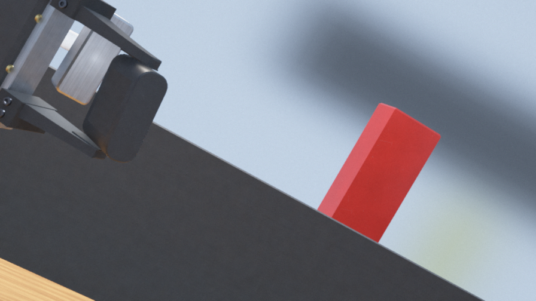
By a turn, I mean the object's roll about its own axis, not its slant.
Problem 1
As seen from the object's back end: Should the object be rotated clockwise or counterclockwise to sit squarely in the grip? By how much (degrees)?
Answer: Counterclockwise, 5°
